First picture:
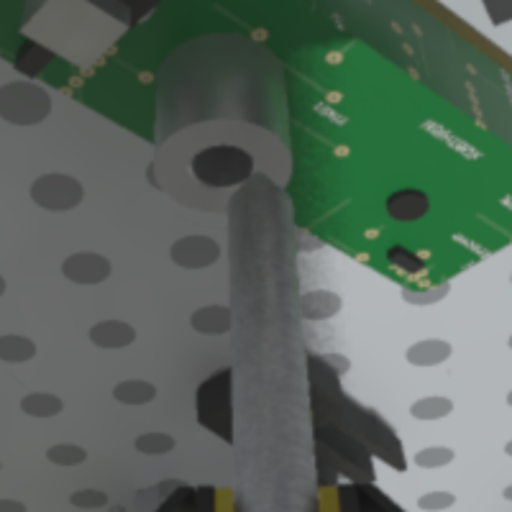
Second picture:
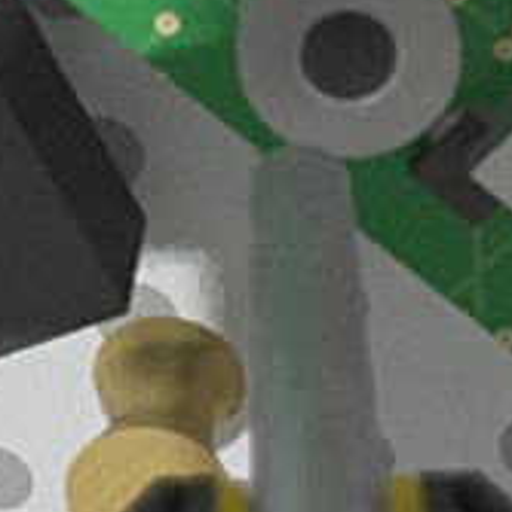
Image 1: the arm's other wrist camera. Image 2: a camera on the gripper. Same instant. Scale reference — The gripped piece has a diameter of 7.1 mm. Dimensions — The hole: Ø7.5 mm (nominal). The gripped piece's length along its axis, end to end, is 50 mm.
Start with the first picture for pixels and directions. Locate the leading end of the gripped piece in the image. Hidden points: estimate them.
(257, 177)

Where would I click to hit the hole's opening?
(222, 168)

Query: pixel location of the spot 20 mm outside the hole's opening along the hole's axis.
(225, 305)

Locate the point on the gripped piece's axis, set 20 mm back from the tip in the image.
(266, 327)

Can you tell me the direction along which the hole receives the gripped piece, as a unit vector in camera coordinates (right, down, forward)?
[0.04, -0.70, 0.71]

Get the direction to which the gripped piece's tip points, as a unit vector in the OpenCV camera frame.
[0.04, -0.70, 0.71]

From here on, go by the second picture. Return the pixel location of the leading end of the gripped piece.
(298, 160)

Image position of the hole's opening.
(348, 58)

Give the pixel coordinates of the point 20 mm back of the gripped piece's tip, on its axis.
(307, 311)

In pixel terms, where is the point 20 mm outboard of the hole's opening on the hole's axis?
(365, 186)

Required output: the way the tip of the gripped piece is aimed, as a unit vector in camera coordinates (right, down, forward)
[0.09, -0.31, 0.95]

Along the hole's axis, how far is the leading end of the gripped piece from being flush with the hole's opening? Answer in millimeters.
6 mm

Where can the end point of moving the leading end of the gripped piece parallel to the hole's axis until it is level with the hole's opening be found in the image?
(296, 121)

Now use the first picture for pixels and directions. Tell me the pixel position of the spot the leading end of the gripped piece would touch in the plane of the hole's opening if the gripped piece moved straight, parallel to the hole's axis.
(255, 137)

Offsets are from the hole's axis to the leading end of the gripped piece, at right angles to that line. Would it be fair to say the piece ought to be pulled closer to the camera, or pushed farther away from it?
pushed

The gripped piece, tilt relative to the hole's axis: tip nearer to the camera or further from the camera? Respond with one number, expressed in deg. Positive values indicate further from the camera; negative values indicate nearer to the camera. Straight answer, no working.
0

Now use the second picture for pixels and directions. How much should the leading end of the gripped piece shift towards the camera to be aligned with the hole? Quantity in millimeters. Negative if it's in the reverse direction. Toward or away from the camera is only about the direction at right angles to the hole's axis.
5
